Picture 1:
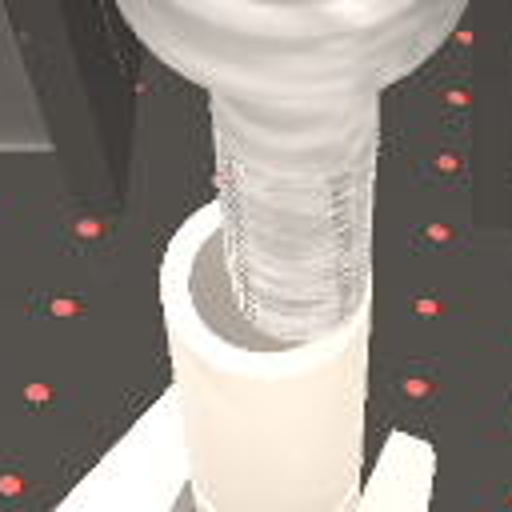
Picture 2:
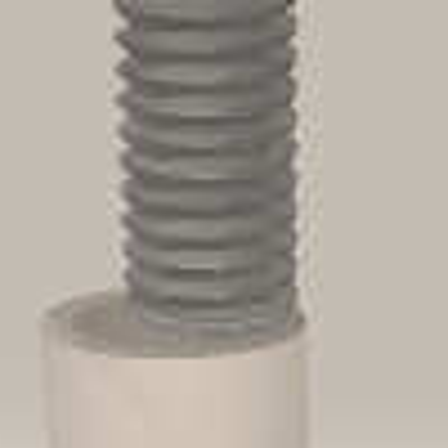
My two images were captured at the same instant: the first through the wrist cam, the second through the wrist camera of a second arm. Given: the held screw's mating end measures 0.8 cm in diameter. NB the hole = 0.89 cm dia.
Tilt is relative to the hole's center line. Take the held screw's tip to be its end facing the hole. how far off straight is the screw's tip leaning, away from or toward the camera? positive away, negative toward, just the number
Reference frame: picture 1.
+4°

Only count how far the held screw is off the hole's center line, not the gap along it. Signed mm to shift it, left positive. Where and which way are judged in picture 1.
1.8 mm

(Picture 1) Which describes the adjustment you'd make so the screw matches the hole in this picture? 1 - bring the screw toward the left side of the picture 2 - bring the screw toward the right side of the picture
1

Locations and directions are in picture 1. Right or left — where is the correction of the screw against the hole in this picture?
Left
